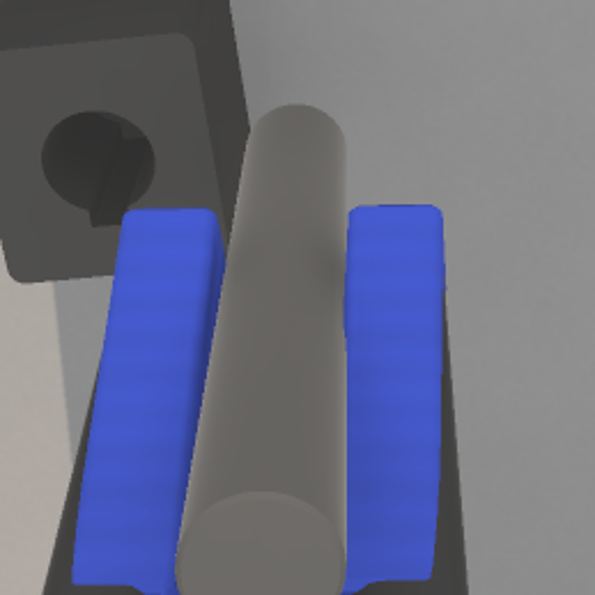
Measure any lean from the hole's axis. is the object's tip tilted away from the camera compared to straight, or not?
yes

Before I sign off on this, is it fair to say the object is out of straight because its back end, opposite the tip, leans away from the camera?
No

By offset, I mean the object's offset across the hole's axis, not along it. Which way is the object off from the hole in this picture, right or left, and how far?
Right, 14.8 mm

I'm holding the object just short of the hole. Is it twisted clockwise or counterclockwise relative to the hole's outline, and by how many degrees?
Clockwise, 5 degrees.

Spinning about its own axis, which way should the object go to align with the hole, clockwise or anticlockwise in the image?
It should go anticlockwise.

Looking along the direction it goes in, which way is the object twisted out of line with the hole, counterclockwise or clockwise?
It's twisted 5° clockwise out of line.

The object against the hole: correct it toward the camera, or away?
away
